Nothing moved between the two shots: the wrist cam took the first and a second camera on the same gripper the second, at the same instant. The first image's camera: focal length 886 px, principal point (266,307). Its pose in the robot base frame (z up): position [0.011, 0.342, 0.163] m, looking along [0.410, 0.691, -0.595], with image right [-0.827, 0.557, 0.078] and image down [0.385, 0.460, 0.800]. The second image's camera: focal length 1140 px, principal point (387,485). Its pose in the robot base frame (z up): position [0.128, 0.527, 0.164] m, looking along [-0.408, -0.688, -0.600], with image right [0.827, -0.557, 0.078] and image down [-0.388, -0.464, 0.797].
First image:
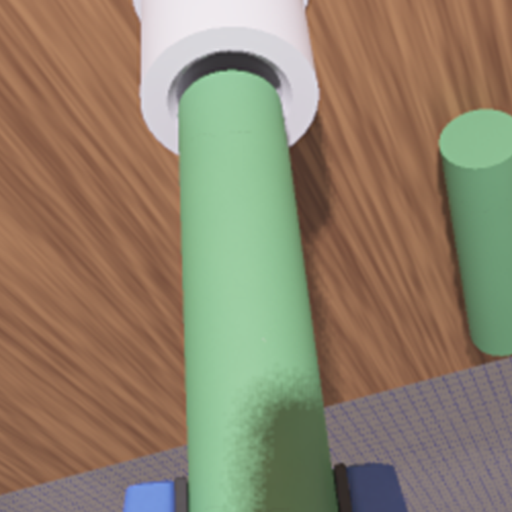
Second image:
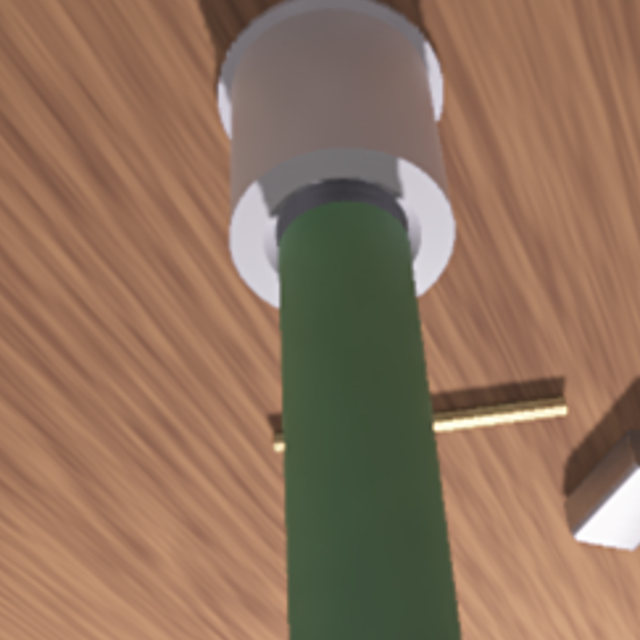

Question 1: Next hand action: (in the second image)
It's lined up and straight, so push it straight in.
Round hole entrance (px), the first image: (230,101)
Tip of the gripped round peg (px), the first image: (230,113)
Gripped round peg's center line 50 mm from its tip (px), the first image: (249,339)
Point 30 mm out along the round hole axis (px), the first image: (239,223)
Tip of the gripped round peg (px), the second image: (344,254)
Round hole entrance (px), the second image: (342,241)
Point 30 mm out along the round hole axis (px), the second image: (355,395)
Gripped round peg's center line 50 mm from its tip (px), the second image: (367,542)
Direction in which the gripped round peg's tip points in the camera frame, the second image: [-0.08, -0.80, 0.60]
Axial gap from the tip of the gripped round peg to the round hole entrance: 3.1 mm
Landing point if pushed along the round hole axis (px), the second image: (343,240)
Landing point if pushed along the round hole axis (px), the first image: (229,102)
